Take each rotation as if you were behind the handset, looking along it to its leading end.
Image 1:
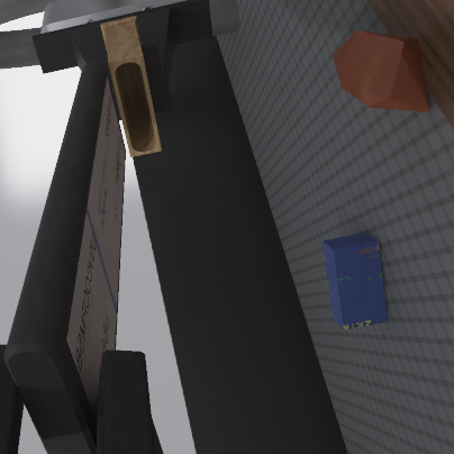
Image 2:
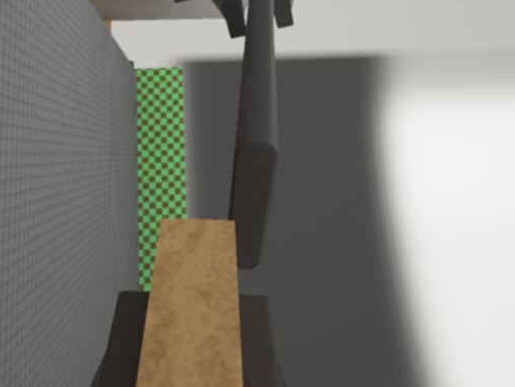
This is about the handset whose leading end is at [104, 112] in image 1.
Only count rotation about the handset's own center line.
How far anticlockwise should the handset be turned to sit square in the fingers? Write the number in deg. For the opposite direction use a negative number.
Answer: -17

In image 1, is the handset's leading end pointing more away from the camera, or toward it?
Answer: Away
